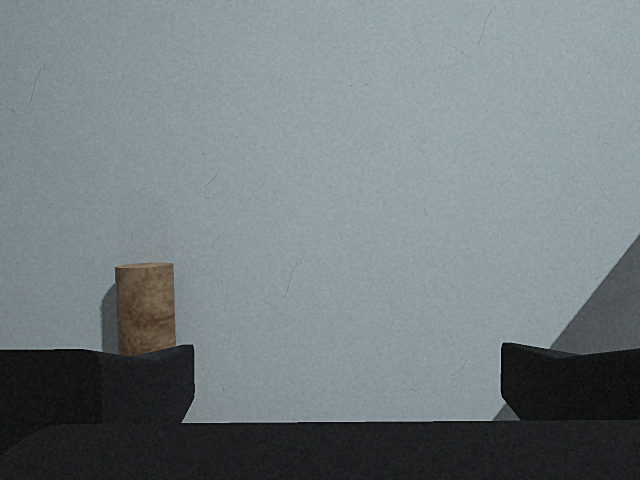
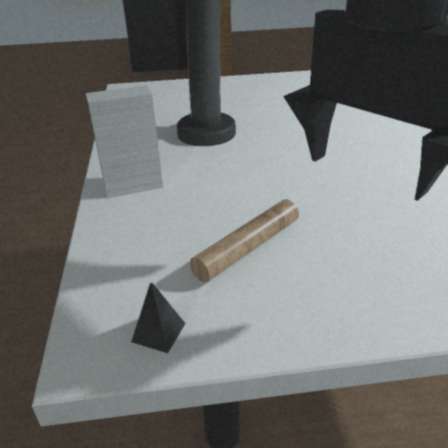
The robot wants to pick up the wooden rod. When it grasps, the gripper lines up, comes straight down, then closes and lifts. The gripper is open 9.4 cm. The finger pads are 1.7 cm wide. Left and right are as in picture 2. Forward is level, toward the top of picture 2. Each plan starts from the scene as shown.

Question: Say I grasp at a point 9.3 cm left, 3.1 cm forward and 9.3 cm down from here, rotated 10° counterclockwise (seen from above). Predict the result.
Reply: It's held firmly, and lifts cleanly.

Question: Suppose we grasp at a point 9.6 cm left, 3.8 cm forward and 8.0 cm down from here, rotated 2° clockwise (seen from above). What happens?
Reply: It slips out of the fingers as they lift.

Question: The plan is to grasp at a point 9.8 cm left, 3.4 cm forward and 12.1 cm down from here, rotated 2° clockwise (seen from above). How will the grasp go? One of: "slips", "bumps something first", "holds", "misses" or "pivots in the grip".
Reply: bumps something first
